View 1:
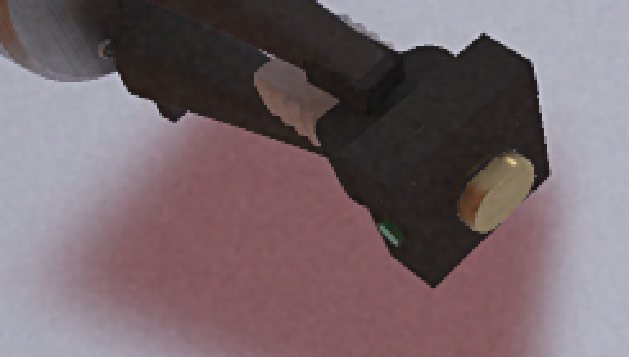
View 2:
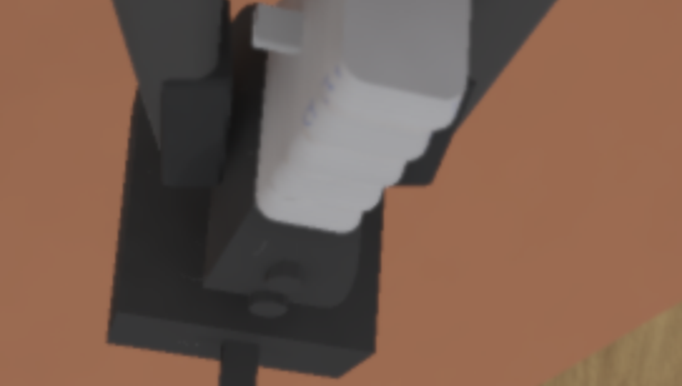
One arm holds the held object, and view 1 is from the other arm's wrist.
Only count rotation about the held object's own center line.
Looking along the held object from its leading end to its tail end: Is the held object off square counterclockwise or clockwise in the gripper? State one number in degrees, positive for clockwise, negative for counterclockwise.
-5.5
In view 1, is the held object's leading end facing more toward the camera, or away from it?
toward
